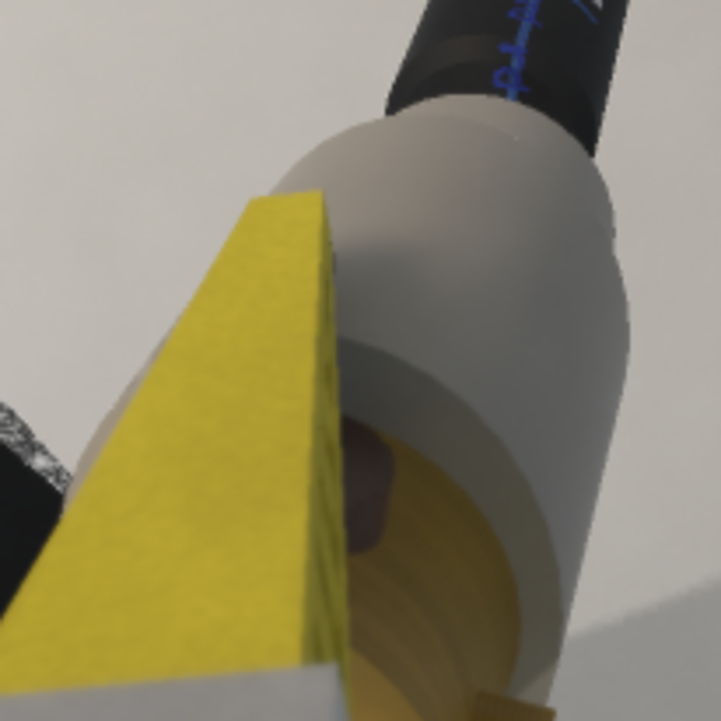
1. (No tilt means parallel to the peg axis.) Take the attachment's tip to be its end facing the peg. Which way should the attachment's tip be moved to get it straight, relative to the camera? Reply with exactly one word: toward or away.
toward
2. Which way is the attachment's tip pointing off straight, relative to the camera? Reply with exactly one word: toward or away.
away
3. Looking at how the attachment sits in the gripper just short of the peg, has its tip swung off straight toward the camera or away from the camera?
Its tip has swung 8° away from the camera.
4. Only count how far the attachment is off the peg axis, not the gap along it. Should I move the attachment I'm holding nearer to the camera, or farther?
I should move it nearer.
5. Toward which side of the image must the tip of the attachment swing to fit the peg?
Left
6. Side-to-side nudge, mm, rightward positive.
-2 mm
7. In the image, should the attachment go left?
Yes
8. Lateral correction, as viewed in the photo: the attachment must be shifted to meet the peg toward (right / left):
Left
